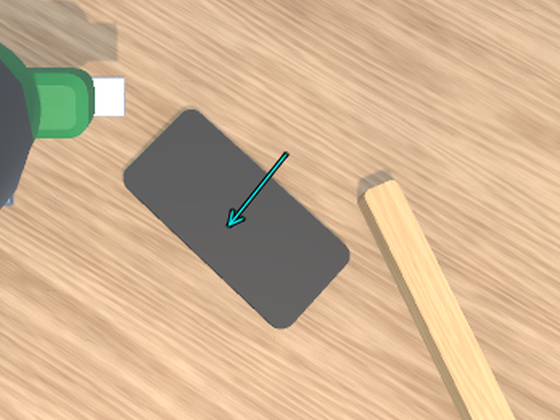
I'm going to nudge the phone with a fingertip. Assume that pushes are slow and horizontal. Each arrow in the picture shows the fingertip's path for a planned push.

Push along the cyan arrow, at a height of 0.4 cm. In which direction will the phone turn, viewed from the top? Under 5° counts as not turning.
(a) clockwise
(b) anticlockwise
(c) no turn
c
